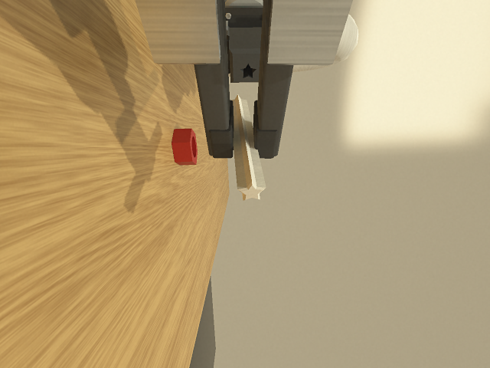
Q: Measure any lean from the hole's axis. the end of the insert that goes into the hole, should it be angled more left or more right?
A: right
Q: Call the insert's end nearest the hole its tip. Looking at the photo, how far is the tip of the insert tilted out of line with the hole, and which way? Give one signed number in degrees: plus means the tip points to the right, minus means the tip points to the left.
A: -4°
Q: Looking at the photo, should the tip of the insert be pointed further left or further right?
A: It should be pointed further right.
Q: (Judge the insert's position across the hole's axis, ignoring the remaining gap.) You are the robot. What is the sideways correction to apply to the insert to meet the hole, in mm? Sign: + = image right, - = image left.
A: +8 mm
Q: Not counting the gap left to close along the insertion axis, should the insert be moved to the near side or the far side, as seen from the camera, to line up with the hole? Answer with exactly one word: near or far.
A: far
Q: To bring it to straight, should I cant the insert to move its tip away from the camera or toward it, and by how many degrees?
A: Tip toward the camera, 12°
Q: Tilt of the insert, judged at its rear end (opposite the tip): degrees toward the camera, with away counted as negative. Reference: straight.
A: 12°
